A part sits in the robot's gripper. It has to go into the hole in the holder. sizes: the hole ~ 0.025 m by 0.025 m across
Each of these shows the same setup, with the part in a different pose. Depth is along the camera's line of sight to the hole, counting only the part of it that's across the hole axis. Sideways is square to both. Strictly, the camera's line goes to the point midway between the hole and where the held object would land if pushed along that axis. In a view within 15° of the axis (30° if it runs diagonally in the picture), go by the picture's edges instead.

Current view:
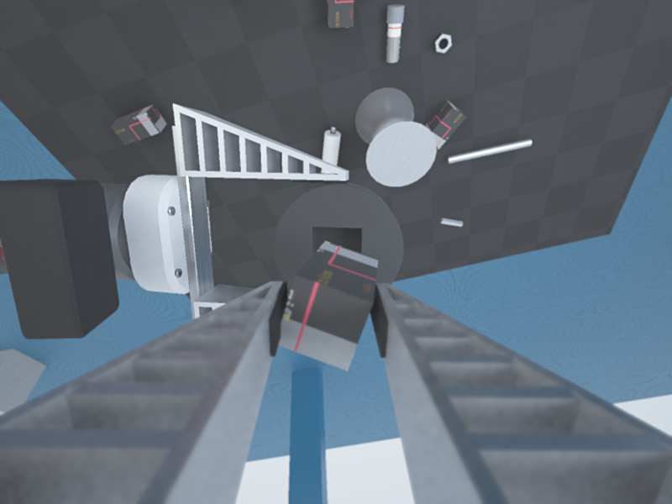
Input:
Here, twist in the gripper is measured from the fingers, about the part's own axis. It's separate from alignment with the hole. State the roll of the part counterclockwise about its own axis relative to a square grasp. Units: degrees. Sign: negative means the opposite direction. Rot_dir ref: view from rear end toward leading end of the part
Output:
-16.5
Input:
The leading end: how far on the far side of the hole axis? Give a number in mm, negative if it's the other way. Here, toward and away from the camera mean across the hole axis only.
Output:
2.7
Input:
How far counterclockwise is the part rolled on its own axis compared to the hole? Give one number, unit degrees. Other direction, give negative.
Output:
-16.3
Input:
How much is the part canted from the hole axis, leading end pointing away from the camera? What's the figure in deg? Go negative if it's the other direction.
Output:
0.6
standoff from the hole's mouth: 25.6 mm

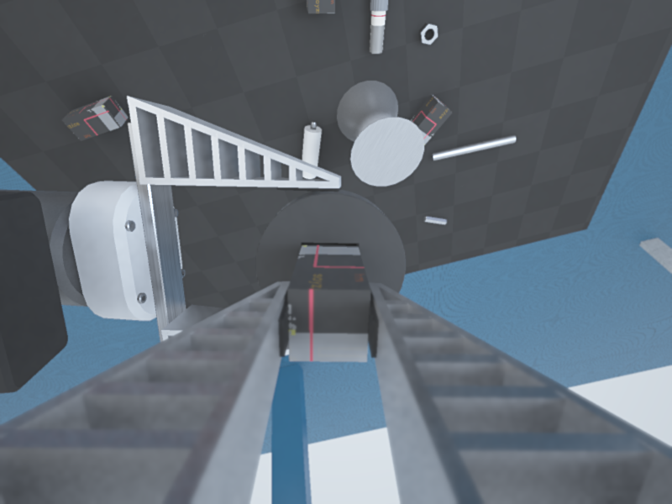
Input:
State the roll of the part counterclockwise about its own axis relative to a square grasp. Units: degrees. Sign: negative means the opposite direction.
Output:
0.0
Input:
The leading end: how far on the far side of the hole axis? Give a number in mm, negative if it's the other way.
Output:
0.0
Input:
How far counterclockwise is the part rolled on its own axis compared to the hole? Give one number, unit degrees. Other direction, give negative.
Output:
0.0
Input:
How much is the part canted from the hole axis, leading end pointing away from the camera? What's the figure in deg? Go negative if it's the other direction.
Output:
0.0
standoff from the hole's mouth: 2.1 mm

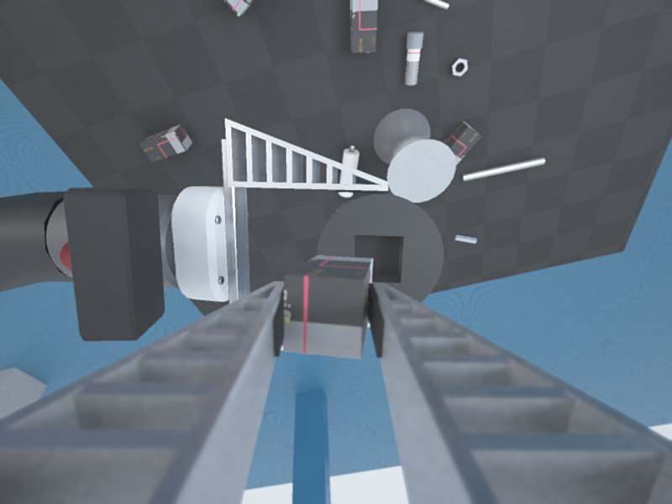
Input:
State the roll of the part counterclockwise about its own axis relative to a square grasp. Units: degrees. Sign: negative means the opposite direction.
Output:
-0.9
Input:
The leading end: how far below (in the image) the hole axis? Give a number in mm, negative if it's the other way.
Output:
3.9
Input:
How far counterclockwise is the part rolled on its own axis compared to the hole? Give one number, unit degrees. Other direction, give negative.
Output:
0.0
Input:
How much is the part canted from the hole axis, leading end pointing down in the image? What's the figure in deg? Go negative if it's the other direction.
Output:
5.3
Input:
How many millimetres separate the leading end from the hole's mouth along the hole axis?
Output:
Hard to tell from nearly end-on: about 25 to 43 mm. A side view would settle it.

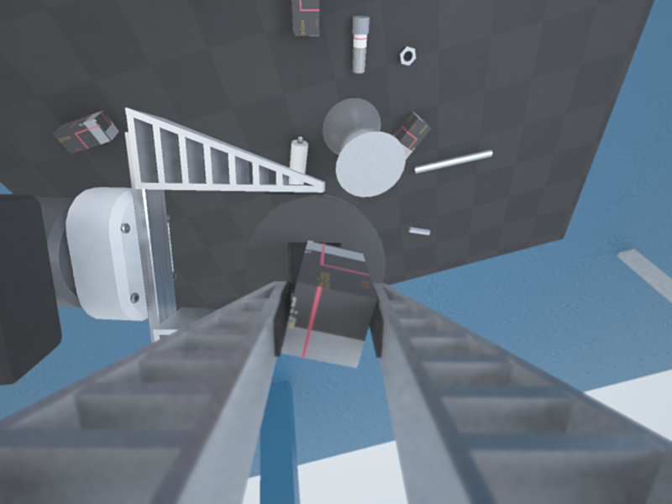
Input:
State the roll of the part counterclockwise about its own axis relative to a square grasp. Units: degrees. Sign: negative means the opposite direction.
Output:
-12.2
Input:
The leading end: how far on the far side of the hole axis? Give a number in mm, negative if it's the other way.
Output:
-2.0
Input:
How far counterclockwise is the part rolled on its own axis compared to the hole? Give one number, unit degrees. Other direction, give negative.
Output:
-12.2
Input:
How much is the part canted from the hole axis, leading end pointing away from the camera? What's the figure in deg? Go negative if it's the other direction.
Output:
-2.7
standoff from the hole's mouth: 12.4 mm

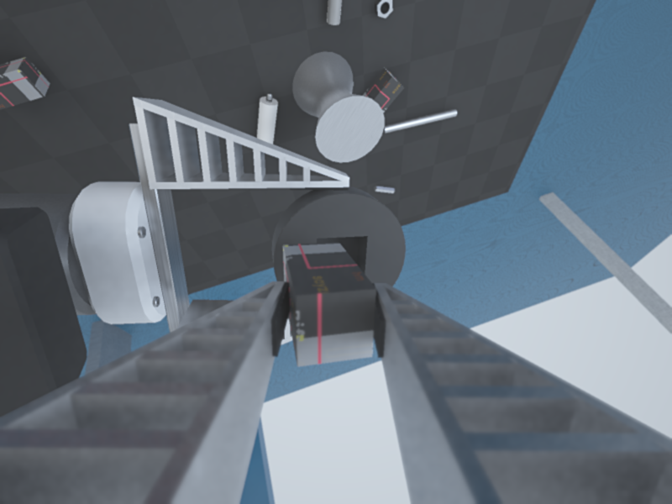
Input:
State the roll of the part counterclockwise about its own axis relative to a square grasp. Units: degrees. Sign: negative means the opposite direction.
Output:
0.2
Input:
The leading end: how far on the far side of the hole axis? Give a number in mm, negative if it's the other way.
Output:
-10.4
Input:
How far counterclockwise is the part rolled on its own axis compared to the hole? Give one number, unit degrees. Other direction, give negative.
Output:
0.0
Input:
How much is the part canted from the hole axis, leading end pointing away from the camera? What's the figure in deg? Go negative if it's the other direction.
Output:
3.7
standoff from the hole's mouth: 15.0 mm

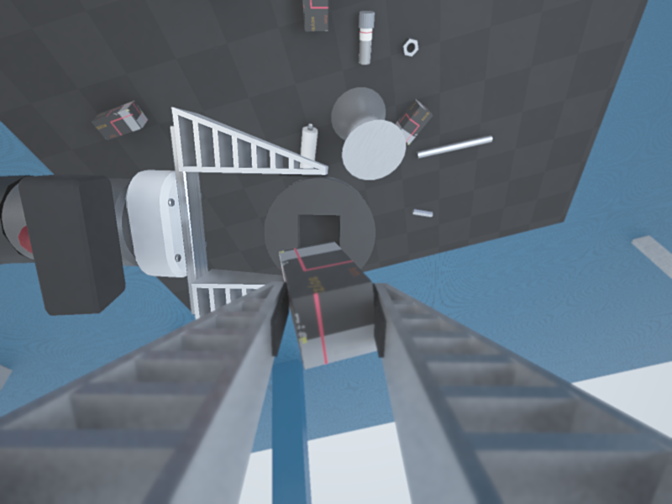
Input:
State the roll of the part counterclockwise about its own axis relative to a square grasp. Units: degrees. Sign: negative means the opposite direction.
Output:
8.2
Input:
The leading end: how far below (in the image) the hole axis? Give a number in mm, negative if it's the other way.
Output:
2.7
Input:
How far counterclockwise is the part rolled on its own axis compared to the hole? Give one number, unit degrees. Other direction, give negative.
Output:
8.2
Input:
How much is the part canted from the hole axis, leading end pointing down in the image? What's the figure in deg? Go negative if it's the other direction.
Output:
-0.4
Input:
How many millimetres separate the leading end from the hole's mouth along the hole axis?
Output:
Hard to tell from nearly end-on: about 49 to 70 mm. A side view would settle it.

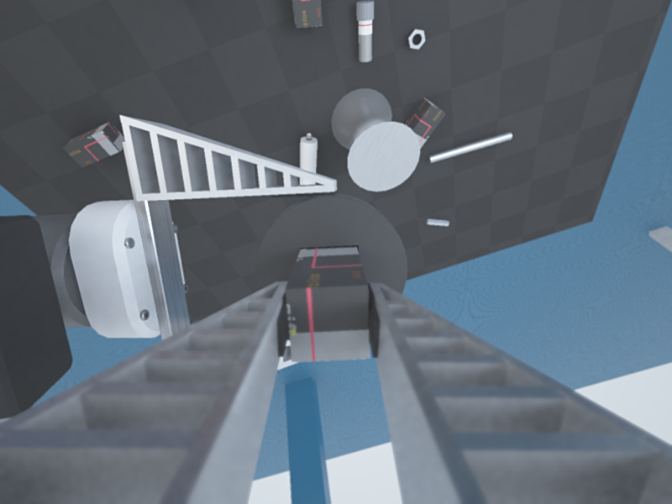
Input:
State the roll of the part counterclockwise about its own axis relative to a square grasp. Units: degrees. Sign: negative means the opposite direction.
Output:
3.9
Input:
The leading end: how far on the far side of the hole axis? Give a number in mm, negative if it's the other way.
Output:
-0.2
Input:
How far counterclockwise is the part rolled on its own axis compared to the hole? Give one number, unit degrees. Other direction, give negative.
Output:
0.0
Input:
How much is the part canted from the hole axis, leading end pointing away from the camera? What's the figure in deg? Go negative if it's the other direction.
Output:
0.0
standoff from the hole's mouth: 0.2 mm

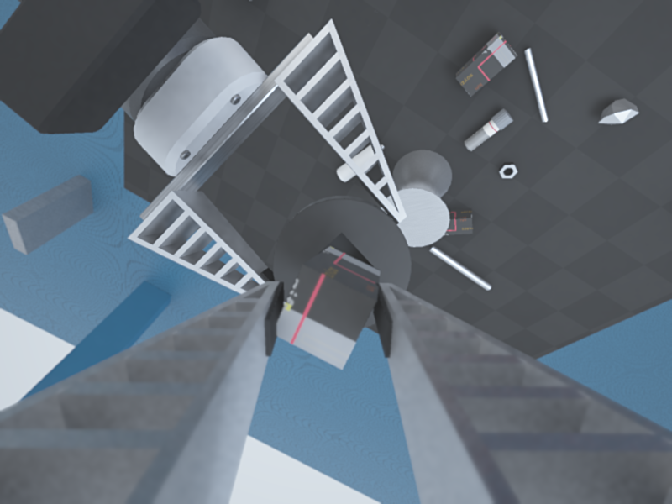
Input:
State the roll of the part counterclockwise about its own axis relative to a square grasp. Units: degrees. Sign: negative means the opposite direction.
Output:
-23.8
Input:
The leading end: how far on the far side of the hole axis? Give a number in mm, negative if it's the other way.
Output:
1.7
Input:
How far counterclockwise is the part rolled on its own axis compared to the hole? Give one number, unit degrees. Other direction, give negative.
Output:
23.0
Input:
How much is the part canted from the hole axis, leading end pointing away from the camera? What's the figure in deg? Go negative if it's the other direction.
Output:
6.6
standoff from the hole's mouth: 14.3 mm
